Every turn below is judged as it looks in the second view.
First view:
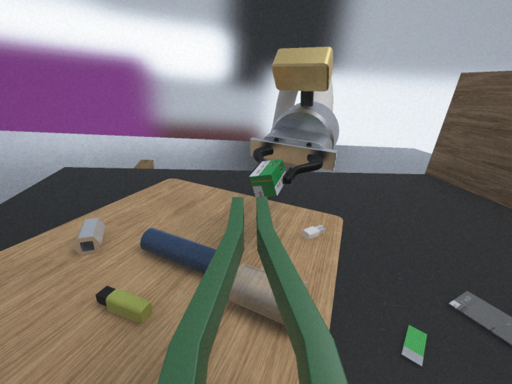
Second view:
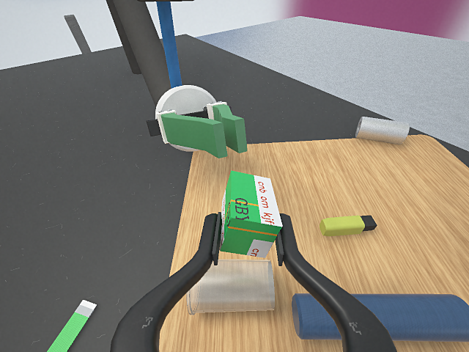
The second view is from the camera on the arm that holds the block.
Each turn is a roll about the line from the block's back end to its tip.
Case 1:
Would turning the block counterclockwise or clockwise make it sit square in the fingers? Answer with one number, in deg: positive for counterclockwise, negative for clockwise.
16.7
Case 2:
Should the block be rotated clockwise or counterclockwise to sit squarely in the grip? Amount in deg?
16.7 degrees counterclockwise
